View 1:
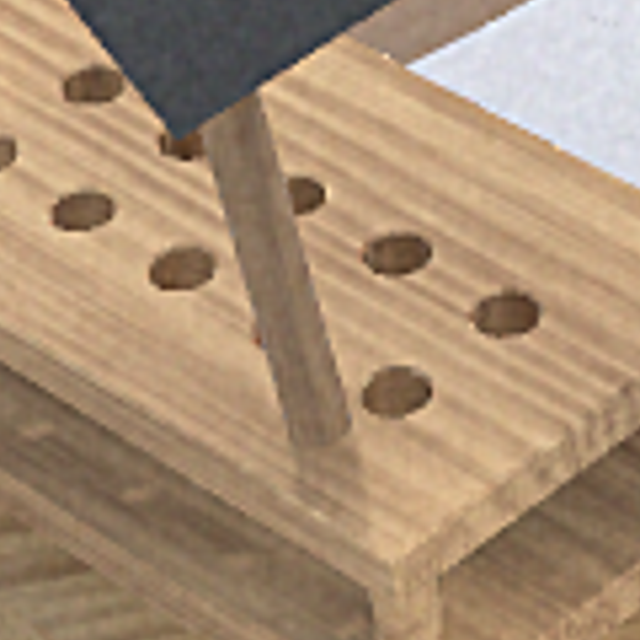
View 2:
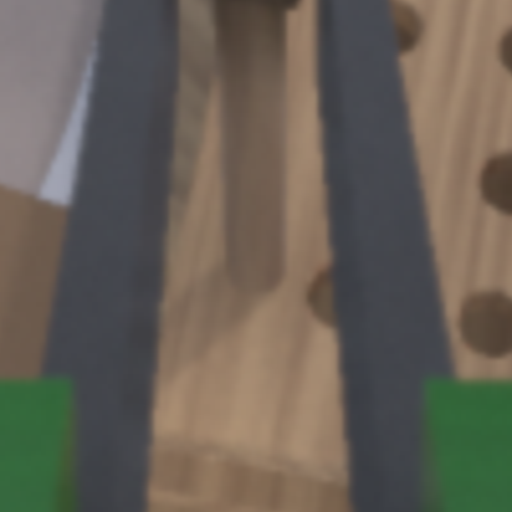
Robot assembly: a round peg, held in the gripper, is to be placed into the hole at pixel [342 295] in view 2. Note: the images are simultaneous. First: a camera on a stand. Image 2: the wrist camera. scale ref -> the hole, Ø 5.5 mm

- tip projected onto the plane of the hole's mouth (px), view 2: (256, 269)
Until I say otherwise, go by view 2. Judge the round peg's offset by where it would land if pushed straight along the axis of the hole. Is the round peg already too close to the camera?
No
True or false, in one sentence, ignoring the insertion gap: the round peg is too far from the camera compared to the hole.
True, it is too far from the camera.
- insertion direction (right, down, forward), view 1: [0.11, 0.81, 0.58]
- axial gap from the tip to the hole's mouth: 0.0005 m
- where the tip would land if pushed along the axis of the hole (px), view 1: (321, 433)
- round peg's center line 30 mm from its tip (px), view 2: (251, 55)
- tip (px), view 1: (320, 427)
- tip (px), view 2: (256, 267)
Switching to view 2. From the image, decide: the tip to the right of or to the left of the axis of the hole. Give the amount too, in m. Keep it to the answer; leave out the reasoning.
left, 0.0069 m
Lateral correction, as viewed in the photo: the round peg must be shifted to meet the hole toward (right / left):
Right
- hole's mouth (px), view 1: (395, 391)
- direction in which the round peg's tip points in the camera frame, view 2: [0.02, 0.62, 0.78]
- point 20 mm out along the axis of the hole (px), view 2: (352, 201)
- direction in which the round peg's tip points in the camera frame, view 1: [0.23, 0.83, 0.50]
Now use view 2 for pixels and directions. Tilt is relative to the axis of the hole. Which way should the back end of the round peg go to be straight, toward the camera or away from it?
Toward the camera, by 9°.
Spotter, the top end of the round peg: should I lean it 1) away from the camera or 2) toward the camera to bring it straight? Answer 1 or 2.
2
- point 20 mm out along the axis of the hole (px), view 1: (370, 180)
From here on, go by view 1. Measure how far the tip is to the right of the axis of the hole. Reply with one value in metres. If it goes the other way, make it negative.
-0.0060
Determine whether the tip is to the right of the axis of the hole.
no
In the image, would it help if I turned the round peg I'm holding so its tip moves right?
No
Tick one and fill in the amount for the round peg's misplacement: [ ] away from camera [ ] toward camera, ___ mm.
Toward camera, 3.9 mm
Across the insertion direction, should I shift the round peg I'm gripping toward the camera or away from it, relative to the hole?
I should shift it away from the camera.
